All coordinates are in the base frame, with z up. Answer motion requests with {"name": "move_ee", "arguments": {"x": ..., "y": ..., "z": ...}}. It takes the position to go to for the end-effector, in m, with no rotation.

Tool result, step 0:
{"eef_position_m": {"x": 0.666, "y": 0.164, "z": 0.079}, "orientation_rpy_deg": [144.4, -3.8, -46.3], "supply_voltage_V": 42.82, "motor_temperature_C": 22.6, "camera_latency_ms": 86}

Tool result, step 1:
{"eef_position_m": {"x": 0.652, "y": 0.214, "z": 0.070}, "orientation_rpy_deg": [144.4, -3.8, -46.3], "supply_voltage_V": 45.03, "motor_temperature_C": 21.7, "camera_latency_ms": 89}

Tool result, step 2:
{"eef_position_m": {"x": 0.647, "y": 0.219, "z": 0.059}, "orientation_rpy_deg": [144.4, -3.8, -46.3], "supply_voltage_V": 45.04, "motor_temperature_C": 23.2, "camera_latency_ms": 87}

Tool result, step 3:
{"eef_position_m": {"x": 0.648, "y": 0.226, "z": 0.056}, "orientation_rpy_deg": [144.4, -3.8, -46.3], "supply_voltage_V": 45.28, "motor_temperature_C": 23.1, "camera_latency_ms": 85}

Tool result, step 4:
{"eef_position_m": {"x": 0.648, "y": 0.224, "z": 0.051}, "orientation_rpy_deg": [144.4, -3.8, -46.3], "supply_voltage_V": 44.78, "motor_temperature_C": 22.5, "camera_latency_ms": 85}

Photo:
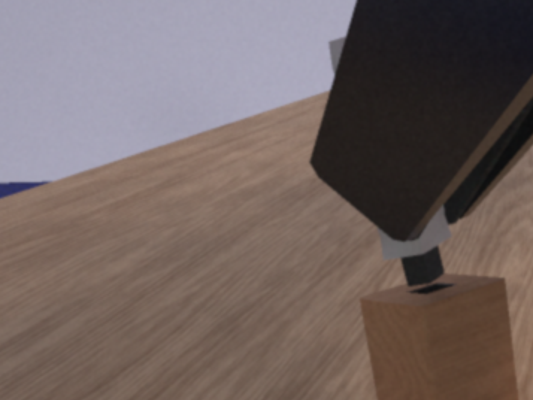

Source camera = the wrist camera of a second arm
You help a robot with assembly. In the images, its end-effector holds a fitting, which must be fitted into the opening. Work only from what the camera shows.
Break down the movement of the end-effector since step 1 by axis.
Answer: {"x": -0.004, "y": 0.010, "z": -0.019}
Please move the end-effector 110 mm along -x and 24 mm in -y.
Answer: {"name": "move_ee", "arguments": {"x": 0.538, "y": 0.200, "z": 0.051}}
